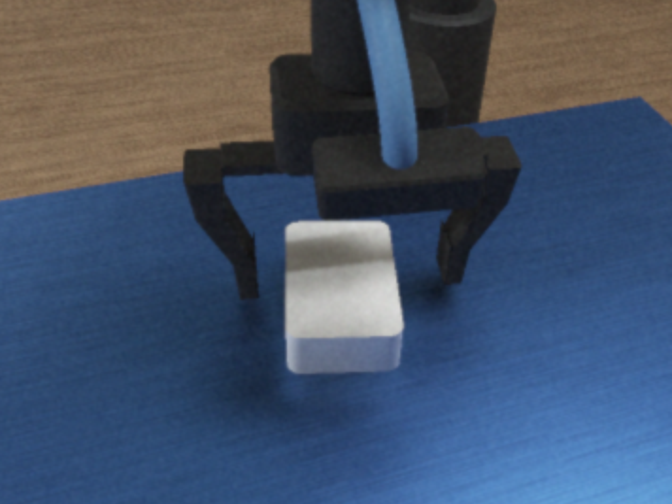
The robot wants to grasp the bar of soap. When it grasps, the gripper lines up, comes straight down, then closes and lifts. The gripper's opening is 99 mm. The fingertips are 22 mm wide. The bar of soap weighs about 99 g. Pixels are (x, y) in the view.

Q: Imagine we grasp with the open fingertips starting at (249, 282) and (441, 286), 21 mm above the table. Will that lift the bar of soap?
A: Yes
